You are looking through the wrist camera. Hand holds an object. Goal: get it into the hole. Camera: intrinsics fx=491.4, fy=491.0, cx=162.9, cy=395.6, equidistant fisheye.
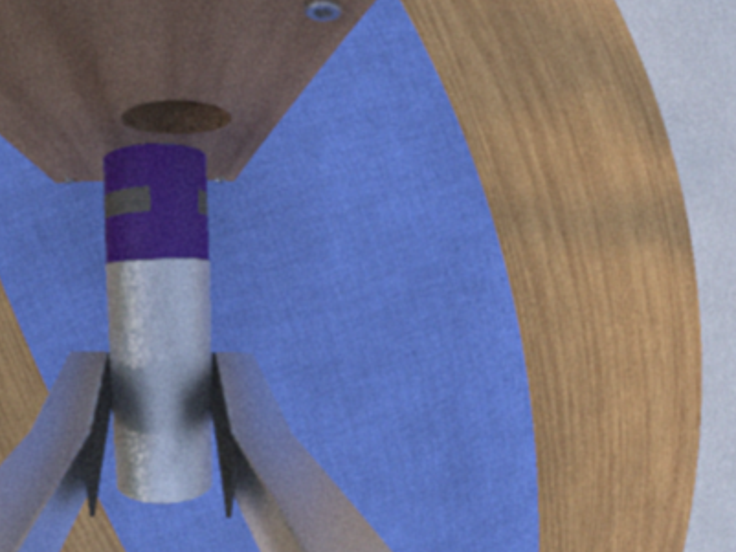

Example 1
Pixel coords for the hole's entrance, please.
(176, 118)

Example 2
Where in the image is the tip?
(154, 156)

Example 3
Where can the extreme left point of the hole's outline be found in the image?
(120, 119)

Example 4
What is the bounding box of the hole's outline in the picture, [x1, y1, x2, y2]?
[120, 100, 231, 134]

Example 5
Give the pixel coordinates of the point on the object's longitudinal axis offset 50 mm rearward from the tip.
(161, 395)

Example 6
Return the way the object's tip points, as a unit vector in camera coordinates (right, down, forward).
[-0.03, -0.98, -0.21]

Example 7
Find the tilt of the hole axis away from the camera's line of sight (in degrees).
71°

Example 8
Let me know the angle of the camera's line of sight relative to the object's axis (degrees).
74°

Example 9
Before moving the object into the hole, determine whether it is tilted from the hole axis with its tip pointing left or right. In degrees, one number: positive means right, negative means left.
-2

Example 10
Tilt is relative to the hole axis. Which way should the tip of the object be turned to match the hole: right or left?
Right

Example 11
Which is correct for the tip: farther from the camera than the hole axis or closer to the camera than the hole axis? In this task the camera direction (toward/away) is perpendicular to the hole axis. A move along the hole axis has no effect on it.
farther

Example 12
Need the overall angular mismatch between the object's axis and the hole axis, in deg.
2°
